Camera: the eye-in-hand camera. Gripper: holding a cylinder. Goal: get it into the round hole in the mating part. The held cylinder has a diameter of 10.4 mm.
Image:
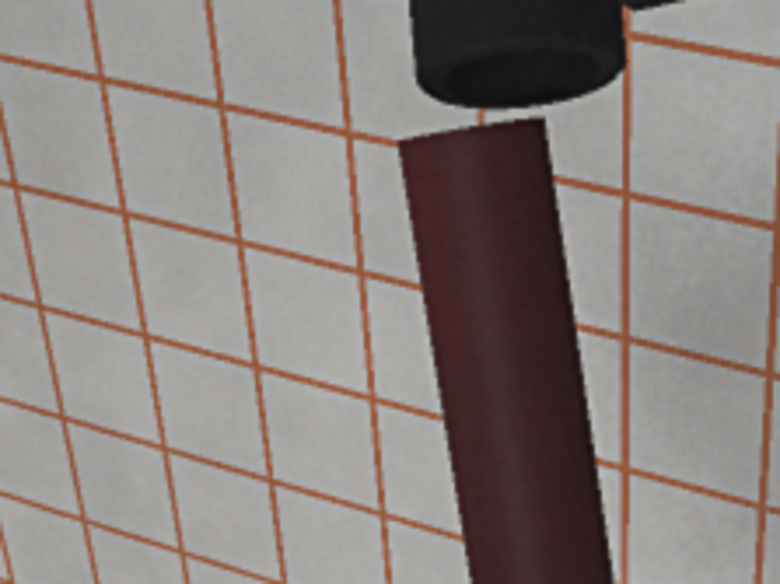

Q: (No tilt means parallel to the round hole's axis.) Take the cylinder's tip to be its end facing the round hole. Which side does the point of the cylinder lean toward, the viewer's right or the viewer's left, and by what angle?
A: The viewer's left, 4°
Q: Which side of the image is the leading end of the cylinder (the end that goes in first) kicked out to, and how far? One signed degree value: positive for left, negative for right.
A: 4°
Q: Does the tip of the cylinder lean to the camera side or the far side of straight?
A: It leans to the camera side, by 15°.
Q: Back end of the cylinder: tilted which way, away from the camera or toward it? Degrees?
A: Away from the camera, 15°
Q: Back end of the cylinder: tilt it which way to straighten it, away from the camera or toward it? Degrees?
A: Toward the camera, 15°
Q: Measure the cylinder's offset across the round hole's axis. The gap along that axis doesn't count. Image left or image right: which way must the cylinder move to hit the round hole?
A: Image right
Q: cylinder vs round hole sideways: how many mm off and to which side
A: 3.9 mm, left
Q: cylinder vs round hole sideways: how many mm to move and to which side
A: 3.9 mm, right
